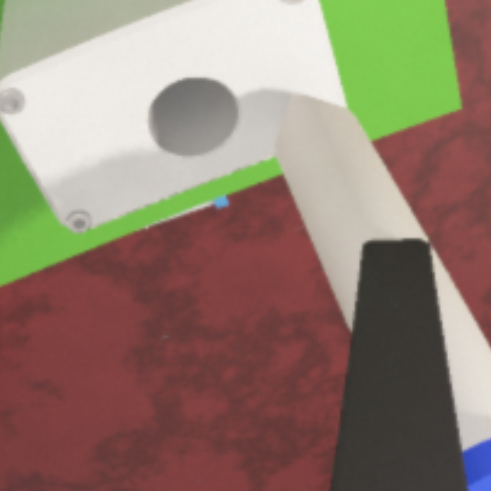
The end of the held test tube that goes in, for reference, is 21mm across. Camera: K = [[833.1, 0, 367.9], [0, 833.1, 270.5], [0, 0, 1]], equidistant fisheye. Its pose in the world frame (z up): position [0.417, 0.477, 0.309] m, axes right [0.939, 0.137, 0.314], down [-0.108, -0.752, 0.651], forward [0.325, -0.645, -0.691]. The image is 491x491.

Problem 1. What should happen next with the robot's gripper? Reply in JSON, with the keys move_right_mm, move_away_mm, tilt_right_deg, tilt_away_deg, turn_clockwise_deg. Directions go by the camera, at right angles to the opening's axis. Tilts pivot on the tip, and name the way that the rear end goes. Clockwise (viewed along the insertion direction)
{"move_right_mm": -26.0, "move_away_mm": -6.9, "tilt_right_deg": 0, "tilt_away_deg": 0, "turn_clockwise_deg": 0}
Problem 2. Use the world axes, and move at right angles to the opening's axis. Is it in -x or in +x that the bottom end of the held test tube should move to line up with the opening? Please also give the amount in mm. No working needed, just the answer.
-x, 27 mm
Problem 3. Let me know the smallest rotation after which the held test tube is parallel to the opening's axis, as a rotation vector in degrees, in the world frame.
[0, 0, 0]
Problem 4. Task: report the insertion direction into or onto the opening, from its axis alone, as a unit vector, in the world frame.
[0.00, 0.00, -1.00]
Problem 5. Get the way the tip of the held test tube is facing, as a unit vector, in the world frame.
[0.00, 0.00, -1.00]
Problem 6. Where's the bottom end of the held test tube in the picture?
(298, 102)
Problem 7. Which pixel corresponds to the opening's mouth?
(193, 119)
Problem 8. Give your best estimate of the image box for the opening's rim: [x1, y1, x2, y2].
[147, 78, 238, 157]
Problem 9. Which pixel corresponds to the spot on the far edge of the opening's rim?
(209, 153)
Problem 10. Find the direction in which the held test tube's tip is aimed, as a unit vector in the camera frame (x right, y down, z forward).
[-0.31, -0.65, 0.69]
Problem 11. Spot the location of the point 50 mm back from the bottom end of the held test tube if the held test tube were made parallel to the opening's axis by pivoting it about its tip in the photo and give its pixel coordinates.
(359, 222)
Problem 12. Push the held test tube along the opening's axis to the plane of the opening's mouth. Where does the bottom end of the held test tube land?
(298, 101)
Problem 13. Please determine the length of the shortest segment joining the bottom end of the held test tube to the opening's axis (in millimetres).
27 mm
